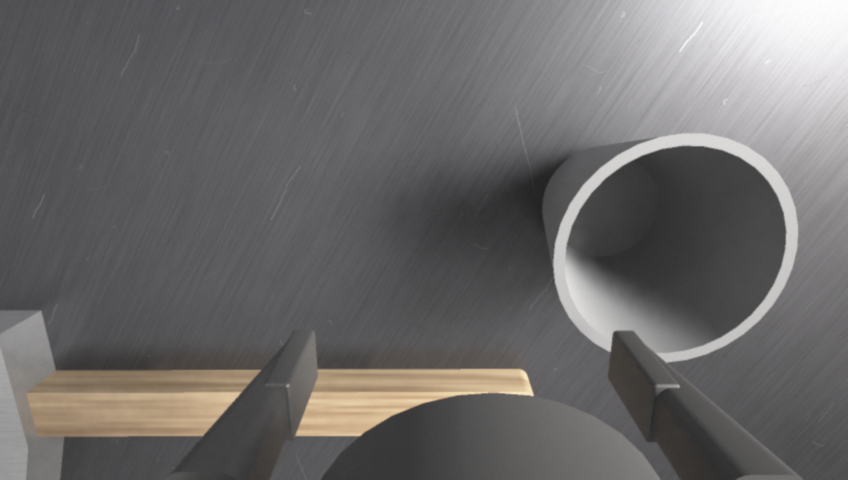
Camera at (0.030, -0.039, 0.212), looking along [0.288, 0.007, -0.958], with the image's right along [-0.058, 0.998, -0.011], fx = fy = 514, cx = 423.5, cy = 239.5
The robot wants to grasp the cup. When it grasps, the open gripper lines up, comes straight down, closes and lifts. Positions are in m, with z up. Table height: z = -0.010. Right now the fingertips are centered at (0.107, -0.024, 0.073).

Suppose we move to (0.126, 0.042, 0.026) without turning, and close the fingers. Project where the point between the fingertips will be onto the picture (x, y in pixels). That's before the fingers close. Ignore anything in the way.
(616, 348)

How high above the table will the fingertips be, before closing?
0.036 m

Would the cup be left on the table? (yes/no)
yes

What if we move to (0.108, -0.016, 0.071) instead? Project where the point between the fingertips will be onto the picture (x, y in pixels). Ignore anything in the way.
(488, 356)

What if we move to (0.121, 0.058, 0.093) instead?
(760, 453)

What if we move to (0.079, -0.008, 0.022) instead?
(502, 225)

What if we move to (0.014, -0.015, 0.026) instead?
(503, 39)
